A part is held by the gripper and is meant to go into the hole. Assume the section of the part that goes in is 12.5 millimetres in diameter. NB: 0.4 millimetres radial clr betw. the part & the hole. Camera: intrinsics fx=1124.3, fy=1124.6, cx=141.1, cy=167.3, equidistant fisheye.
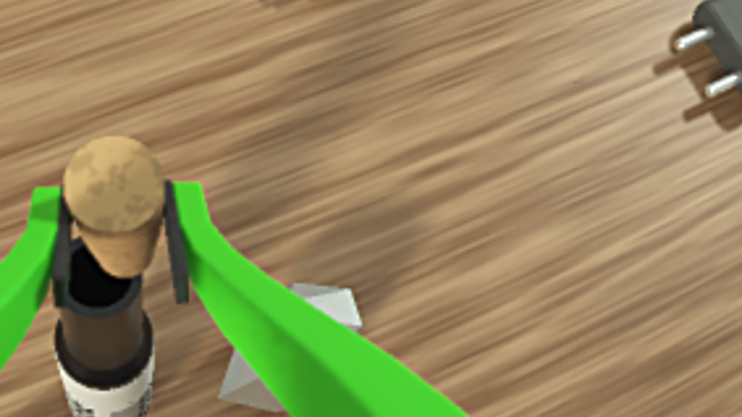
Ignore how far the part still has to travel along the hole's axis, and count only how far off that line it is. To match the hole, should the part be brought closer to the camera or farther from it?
Farther
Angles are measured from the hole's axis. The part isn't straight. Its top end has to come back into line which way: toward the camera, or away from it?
away
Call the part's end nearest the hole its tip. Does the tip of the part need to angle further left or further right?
Further left
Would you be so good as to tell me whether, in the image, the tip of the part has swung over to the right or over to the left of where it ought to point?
It has swung 2° over to the right.
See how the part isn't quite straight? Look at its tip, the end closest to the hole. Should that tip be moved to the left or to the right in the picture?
Left
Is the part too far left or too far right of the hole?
right
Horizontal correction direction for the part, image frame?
left
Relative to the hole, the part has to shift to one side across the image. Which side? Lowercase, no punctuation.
left
